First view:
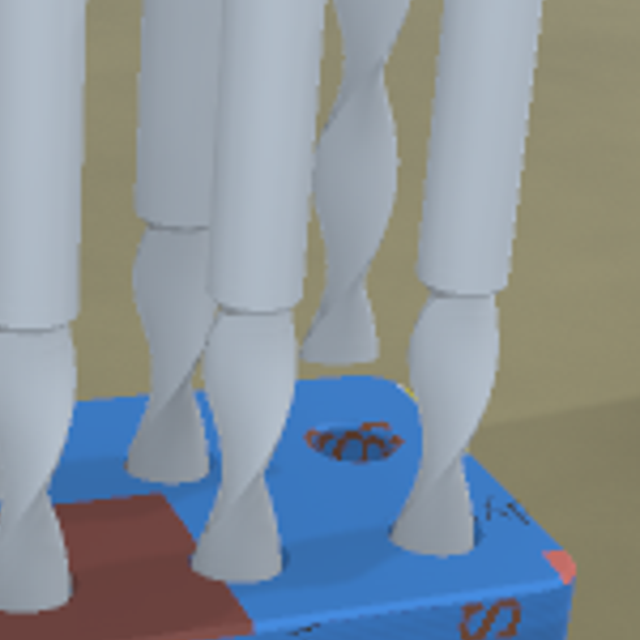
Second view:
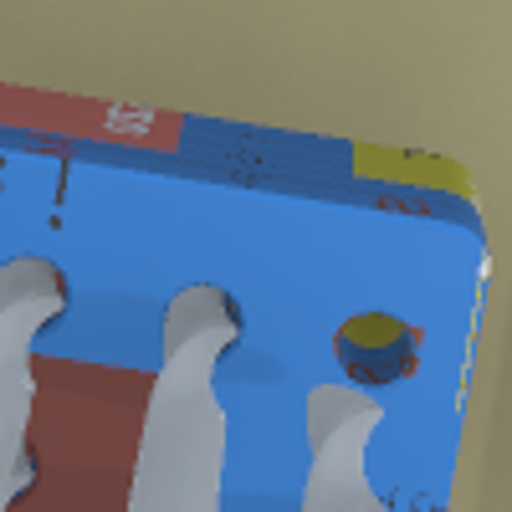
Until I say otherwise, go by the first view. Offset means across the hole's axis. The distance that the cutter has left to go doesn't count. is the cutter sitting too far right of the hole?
no
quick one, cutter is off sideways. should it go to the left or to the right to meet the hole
to the right
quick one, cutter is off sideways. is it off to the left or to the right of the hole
to the left
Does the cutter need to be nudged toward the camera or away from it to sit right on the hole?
Away from it
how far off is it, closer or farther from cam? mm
closer, 3 mm
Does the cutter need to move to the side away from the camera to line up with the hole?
Yes
